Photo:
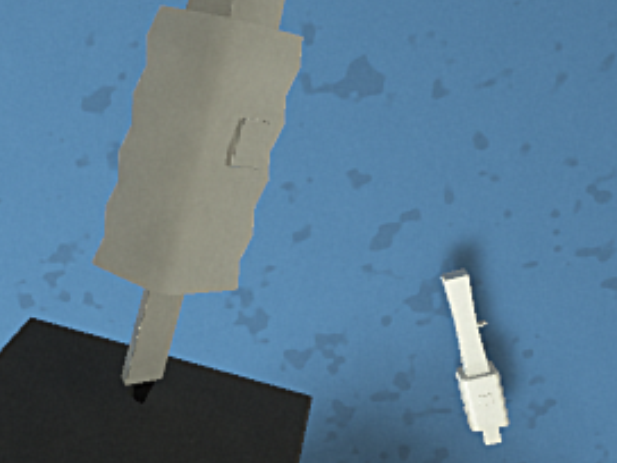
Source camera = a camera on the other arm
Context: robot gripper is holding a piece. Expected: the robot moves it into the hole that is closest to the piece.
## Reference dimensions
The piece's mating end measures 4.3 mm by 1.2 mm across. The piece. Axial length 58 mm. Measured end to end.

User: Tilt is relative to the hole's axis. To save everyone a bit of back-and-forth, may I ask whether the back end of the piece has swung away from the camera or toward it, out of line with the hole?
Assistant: Away
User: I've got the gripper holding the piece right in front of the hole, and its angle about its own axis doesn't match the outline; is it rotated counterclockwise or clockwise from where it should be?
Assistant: It's rotated 27° clockwise from where it should be.
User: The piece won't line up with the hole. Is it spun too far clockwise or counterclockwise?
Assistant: It's spun 27° too far clockwise.
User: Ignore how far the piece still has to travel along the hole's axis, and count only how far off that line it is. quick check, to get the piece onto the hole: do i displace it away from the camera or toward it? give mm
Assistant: away from the camera, 1.9 mm
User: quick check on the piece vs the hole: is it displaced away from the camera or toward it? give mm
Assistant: toward the camera, 1.9 mm
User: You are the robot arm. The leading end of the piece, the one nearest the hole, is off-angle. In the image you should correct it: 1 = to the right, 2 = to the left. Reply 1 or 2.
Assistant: 1
